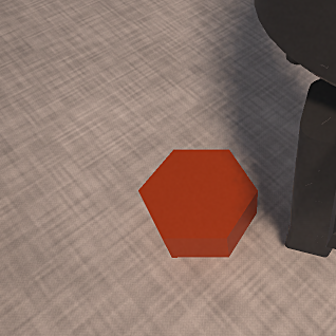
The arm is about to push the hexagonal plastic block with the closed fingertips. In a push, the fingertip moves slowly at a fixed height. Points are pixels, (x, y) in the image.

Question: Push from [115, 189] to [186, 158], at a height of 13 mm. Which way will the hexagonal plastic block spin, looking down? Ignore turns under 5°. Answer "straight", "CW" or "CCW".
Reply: CW
